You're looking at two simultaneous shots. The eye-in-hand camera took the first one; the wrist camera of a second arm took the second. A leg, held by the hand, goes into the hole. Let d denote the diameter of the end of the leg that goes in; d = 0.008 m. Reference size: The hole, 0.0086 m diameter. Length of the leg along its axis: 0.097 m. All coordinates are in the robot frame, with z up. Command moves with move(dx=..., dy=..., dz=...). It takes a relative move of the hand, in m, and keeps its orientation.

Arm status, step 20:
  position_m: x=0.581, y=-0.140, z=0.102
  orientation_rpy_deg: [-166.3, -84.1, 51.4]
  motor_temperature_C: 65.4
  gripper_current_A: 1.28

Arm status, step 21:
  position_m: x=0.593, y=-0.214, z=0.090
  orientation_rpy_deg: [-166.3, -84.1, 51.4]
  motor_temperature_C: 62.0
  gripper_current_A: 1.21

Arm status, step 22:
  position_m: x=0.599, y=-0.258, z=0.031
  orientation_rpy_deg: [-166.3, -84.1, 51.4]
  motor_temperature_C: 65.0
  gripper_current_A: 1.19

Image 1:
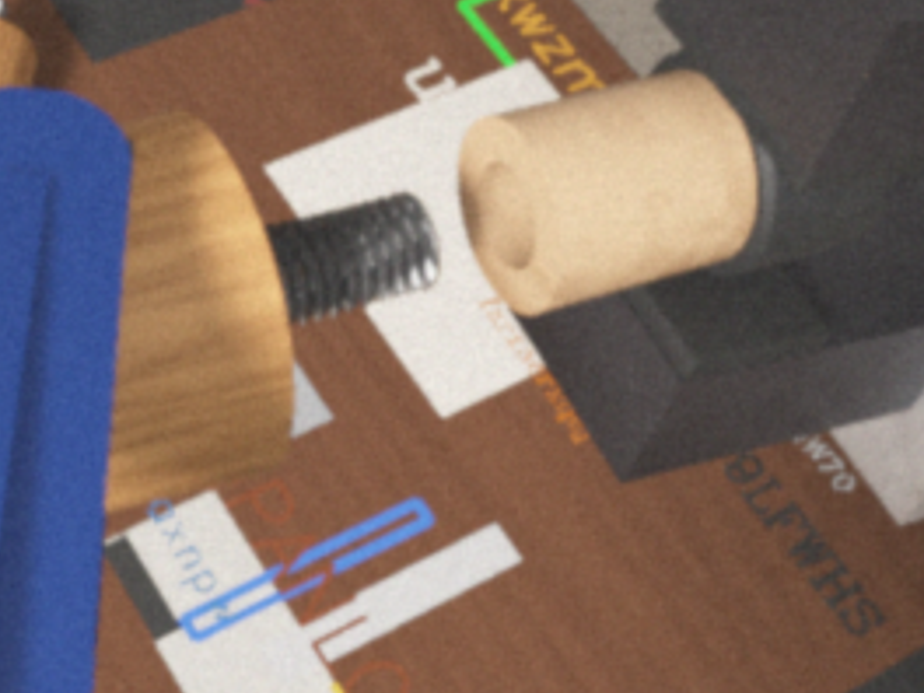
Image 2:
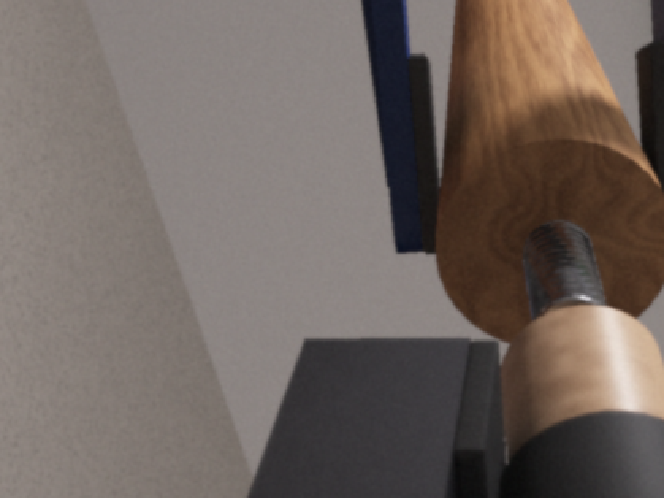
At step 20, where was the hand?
x=0.581, y=-0.140, z=0.102
